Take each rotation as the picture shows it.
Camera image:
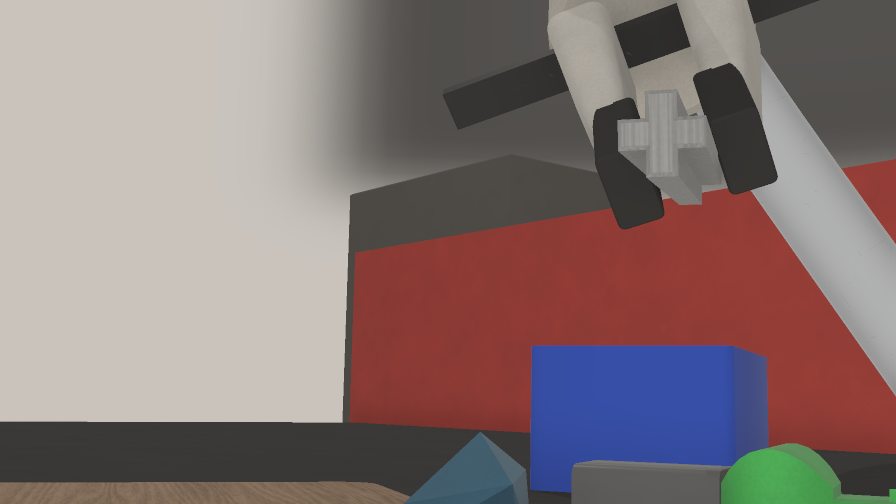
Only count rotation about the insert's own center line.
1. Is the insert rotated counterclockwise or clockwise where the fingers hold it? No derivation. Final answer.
Clockwise

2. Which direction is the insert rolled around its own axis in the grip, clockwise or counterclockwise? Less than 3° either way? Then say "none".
Clockwise
